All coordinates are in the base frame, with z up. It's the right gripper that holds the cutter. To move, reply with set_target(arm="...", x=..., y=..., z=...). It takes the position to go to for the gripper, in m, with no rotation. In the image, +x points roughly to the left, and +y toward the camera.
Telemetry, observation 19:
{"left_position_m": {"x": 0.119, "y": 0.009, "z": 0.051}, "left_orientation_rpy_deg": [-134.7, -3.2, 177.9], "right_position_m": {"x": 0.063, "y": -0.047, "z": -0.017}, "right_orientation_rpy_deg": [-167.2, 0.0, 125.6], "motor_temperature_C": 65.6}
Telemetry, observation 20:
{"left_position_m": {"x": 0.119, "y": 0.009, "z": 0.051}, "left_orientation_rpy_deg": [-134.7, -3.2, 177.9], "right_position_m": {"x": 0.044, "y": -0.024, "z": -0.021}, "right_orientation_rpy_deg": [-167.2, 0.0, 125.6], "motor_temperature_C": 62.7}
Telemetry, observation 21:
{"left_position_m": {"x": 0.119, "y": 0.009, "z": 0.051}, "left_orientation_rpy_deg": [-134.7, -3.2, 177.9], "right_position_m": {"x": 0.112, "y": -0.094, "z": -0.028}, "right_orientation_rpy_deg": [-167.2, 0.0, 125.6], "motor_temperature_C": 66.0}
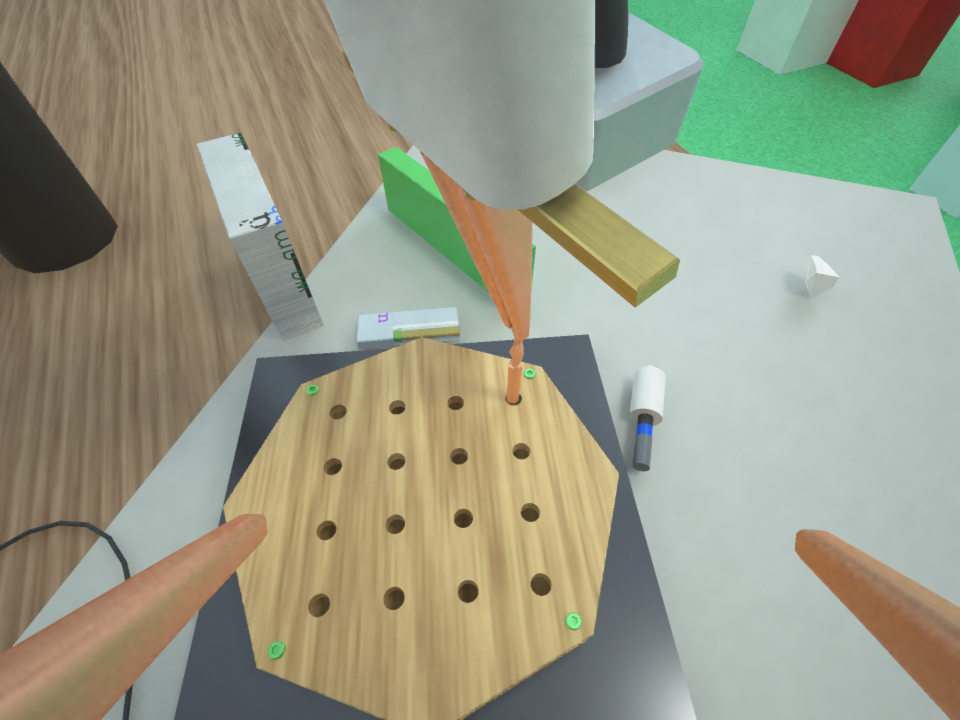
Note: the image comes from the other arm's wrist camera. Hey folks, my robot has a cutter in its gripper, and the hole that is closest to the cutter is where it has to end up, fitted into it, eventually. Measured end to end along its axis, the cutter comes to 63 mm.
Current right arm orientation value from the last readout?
[-167.2, 0.0, 125.6]
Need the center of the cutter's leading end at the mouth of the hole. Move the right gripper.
set_target(arm="right", x=0.112, y=-0.094, z=-0.028)
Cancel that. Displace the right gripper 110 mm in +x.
set_target(arm="right", x=0.222, y=-0.094, z=-0.028)
